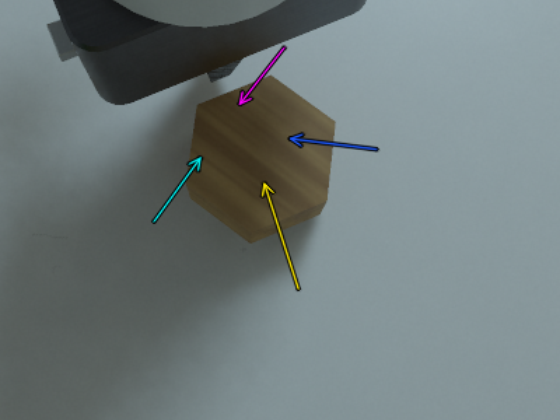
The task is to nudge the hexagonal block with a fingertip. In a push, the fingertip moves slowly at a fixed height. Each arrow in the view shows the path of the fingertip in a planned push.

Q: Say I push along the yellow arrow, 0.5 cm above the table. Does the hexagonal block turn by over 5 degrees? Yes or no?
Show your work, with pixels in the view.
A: The push goes from (298, 289) to (264, 183).
In the view, it goes mostly up.
The center of mass is at (260, 161). Projected to the push's height, it's at (259, 167).
The push's line passes through the center of mass.
Pushing up, through the center of mass, slides it with almost no turn.
Answer: No
